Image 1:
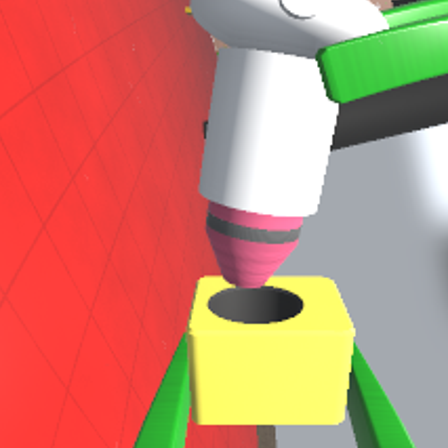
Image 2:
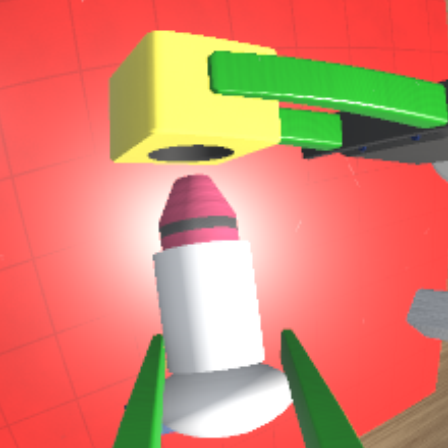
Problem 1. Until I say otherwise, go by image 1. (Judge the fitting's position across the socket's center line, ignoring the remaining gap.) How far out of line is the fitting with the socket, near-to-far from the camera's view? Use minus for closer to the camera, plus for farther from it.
-1.9 mm
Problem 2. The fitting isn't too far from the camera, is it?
No, it isn't.
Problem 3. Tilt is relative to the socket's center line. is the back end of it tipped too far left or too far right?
right
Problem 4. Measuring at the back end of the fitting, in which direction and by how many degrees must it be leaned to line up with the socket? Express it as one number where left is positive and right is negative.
+9°
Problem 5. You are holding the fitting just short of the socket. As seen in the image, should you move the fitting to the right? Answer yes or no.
Yes
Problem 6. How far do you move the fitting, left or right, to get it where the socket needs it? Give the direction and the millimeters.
3.8 mm right
